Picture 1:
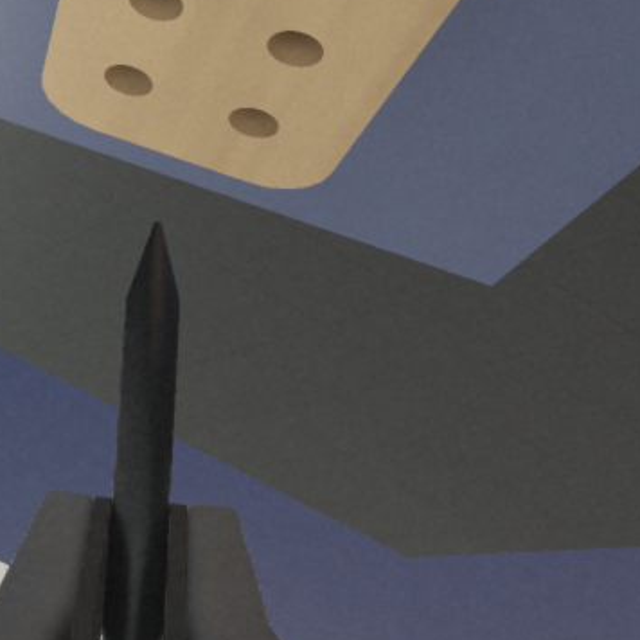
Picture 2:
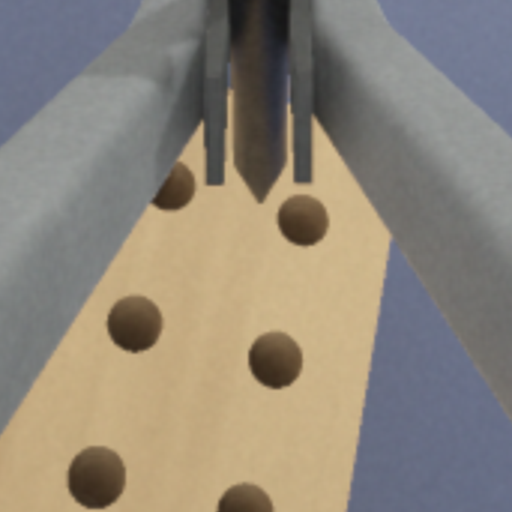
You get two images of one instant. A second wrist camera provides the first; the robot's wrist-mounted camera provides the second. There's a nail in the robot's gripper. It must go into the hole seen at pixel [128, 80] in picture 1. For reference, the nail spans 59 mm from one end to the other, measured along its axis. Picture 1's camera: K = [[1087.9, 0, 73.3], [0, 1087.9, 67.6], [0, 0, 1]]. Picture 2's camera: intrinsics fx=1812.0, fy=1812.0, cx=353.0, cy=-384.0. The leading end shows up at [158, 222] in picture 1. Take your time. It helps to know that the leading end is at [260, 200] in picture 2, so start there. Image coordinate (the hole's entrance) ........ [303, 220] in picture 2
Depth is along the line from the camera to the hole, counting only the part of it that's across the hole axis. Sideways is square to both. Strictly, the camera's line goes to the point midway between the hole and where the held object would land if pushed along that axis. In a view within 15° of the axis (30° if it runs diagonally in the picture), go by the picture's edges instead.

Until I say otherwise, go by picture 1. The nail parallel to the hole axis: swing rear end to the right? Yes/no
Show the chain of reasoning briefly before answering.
Leading end at [158, 222]
30 mm back along its center line: [138, 530]
If it were straight, that would be at [76, 508]
The difference has a component of 69.3 px to the right
At about 11.08 px/mm, that's 69.3 / 11.08 = 6.3 mm
Its rear end leans asin(6.3 / 30) = 12° that way, so its leading end points to the left
Answer: no

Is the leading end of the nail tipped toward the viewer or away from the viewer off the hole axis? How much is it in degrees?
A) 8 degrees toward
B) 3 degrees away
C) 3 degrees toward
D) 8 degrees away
A

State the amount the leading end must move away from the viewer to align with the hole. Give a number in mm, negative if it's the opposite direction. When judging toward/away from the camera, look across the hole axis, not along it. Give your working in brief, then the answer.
Picture 1: leading end at [158, 222], hole at [128, 80]
Picture 2: leading end at [260, 200], hole at [303, 220]
Let g be the gap along the axis, d the offset away from picture 1's camera, and s the offset to the right in picture 1
s ≈ 7.9 mm
In picture 1 it looks 13.2 mm out along the axis: 0.82 g + 0.57 d - 0.02 s = 13.2
In picture 2 it looks -0.6 mm out along the axis: 0.39 g + 0.86 d - 0.33 s = -0.6
Solving: g = 21.4 mm, d = -7.4 mm
Answer: 7.4

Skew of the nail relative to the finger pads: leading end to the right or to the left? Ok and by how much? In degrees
0 degrees
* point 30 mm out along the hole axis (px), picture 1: [55, 300]
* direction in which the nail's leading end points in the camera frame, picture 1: [0.09, -0.89, 0.45]
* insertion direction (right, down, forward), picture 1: [0.29, -0.78, 0.56]
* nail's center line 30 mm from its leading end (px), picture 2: [259, 31]
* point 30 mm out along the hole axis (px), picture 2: [361, 117]
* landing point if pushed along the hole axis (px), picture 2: [225, 268]
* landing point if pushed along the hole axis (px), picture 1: [202, 66]
